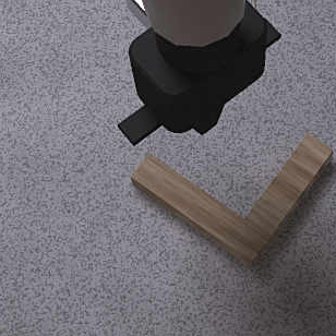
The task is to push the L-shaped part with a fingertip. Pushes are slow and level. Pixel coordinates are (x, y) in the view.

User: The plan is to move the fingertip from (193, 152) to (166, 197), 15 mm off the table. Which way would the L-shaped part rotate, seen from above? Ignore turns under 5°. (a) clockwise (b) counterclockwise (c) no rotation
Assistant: b
